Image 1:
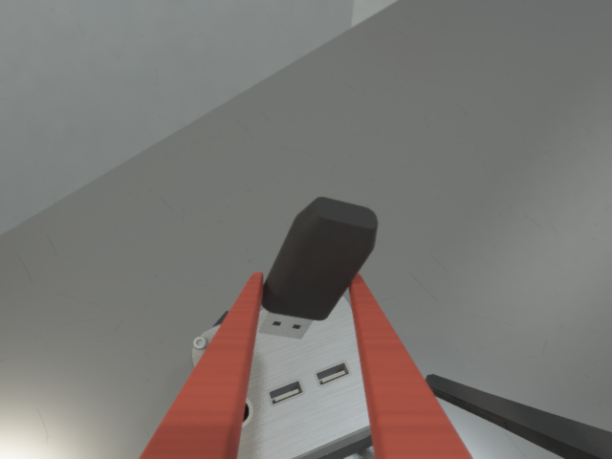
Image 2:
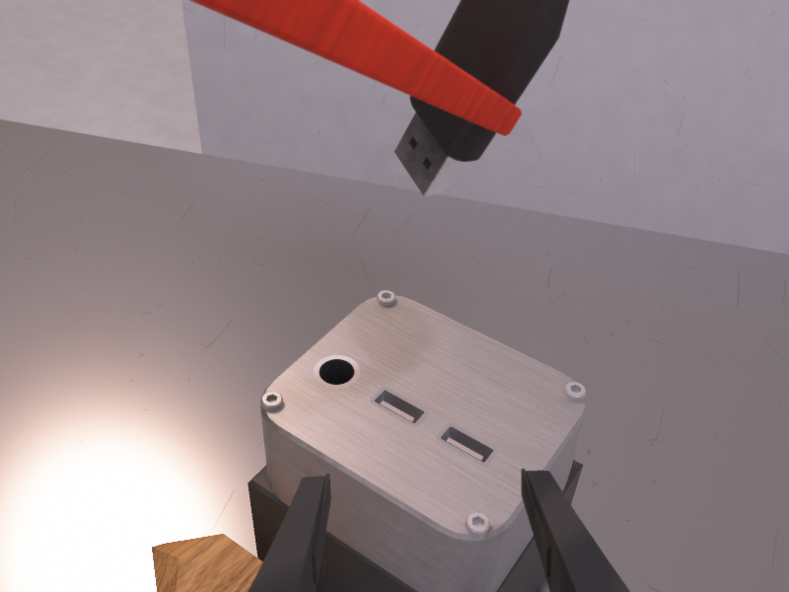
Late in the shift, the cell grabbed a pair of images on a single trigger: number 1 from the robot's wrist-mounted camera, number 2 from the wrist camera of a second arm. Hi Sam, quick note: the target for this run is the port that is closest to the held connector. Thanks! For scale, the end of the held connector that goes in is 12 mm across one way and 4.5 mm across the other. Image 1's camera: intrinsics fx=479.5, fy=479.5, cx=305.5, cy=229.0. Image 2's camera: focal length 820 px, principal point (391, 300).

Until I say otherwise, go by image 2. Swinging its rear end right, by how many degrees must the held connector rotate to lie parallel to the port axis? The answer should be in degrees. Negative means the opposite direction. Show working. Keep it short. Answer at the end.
Tip at (417, 173)
30 mm back along its center line: (490, 49)
If it were straight, that would be at (426, 22)
The difference has a component of 65.0 px right
At about 5.93 px/mm, that's 65.0 / 5.93 = 11.0 mm
Its rear end leans asin(11.0 / 30) = 22° that way, so its tip points left
Answer: -22
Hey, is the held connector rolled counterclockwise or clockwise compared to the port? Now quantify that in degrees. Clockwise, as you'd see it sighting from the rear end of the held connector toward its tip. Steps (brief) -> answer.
Across its tip, its midline runs from (402, 150) to (432, 196)
Matched to the port, that would run from (394, 153) to (439, 193)
So it's rolled about 22° clockwise
Answer: Clockwise, 22°
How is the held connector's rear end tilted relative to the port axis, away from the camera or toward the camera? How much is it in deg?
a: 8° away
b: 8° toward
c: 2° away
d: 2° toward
b
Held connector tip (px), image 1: (280, 329)
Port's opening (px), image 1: (285, 392)
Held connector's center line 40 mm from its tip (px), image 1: (336, 229)
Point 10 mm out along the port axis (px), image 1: (285, 385)
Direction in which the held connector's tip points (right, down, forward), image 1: [-0.34, 0.66, 0.67]
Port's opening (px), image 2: (399, 406)
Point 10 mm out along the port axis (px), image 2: (400, 378)
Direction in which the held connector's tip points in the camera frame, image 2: [-0.39, 0.58, 0.71]
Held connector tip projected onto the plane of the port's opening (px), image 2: (402, 404)
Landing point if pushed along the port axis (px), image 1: (285, 389)
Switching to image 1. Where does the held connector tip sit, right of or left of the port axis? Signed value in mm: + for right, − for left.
-0.3
